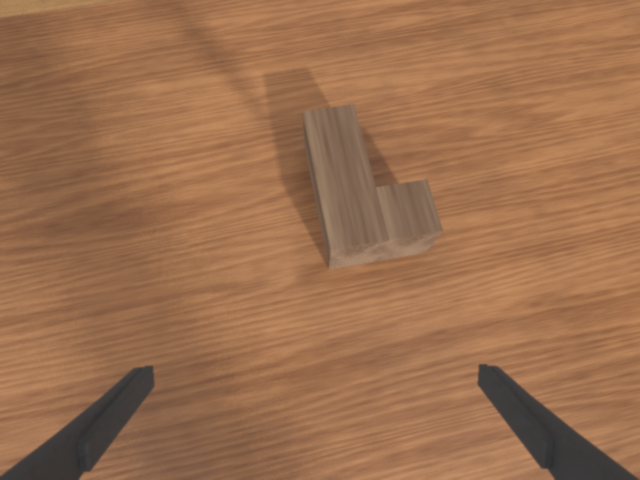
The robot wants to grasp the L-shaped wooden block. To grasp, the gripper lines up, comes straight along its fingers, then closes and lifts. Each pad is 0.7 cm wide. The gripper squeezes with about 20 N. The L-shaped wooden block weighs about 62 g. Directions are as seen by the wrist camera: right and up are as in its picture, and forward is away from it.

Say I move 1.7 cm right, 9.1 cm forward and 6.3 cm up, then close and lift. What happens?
It's held firmly, and lifts cleanly.

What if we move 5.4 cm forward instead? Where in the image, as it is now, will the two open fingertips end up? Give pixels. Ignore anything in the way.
(206, 332) and (428, 332)

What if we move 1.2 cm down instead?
(154, 416) and (477, 414)

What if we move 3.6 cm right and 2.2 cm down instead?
(279, 452) and (601, 450)

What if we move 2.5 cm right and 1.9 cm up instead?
(242, 308) and (564, 307)

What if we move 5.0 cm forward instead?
(204, 335) and (431, 334)

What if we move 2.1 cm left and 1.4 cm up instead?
(82, 325) and (404, 324)
